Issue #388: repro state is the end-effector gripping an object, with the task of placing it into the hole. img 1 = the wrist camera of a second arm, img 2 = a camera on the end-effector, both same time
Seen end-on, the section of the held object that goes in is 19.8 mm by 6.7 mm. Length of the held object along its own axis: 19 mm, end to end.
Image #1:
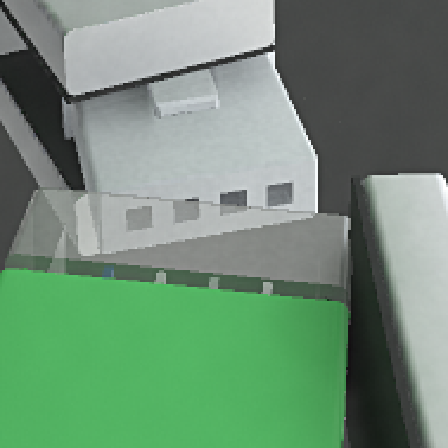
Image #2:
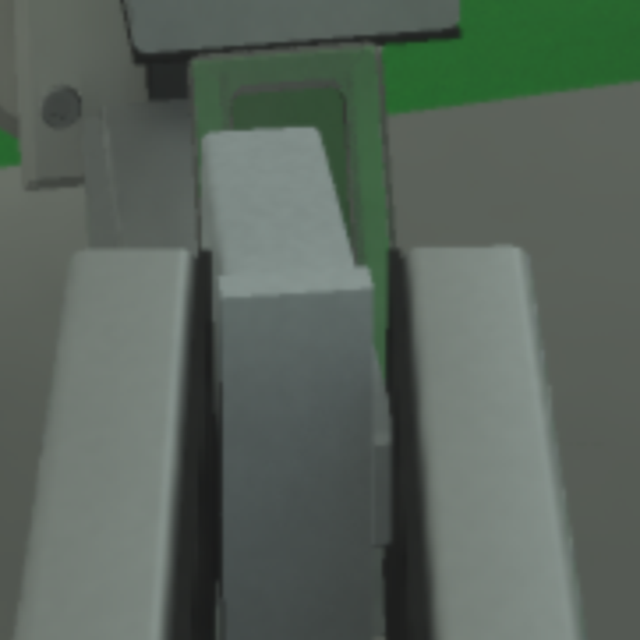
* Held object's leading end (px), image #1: [210, 206]
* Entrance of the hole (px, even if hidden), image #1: [191, 266]
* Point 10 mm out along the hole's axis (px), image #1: [207, 192]
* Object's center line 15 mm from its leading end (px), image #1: [176, 105]
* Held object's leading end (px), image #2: [261, 292]
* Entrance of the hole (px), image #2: [298, 260]
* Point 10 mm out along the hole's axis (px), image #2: [300, 287]
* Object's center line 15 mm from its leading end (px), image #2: [288, 446]
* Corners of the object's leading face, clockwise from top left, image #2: [200, 130], [319, 123], [319, 448], [203, 457]
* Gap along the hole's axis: 11.4 mm
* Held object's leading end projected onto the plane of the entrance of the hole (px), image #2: [261, 261]
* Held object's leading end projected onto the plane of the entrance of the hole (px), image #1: [192, 291]
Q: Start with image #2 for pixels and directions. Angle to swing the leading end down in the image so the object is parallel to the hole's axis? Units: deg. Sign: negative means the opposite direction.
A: +20
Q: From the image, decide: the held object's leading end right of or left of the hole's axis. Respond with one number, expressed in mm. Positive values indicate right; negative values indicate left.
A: -2.3
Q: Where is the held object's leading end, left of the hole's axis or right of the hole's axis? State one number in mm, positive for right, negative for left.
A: -2.3
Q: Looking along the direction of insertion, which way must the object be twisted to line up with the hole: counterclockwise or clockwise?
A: counterclockwise
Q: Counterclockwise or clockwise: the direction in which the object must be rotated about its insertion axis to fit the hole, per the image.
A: counterclockwise
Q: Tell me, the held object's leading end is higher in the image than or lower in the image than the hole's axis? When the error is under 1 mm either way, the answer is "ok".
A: ok
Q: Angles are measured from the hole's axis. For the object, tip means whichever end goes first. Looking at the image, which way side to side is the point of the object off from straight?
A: Left
